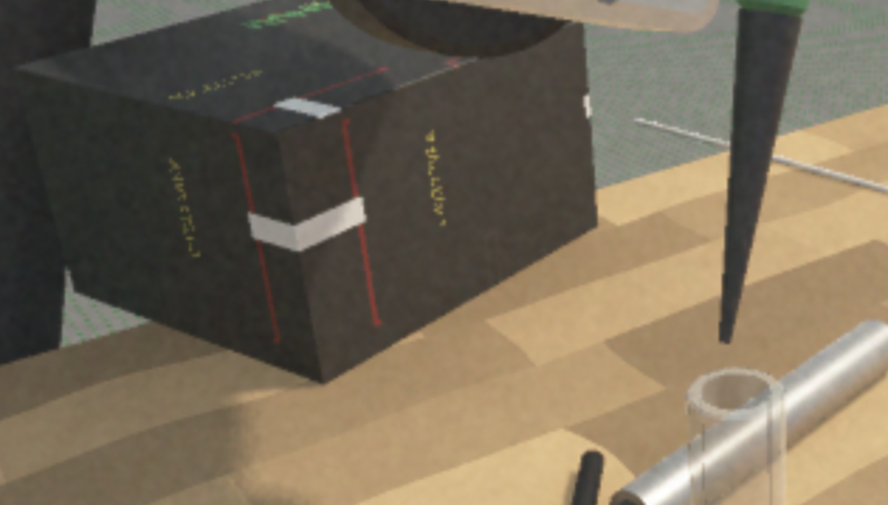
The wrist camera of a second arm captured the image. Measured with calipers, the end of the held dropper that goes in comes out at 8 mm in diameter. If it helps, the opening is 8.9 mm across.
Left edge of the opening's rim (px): (700,392)
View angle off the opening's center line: 59 deg
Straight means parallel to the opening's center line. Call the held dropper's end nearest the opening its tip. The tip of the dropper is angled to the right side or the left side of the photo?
It is angled to the left side.
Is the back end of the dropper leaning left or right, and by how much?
Right, 9°
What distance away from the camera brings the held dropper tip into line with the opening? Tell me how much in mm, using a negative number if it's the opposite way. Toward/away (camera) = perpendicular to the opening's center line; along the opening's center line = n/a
-1.0
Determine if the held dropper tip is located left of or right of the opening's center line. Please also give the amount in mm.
Left, 1.2 mm
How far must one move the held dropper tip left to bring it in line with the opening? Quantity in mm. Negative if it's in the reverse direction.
-1.2
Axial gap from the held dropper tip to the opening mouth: 6.6 mm
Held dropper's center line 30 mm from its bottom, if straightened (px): (718,114)
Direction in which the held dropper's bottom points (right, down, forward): [-0.14, 0.98, 0.14]
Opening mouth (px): (735,391)
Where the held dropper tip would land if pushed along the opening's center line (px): (725,387)
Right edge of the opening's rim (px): (770,390)
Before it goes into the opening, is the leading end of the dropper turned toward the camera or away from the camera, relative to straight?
toward
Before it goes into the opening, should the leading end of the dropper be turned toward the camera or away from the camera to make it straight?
away
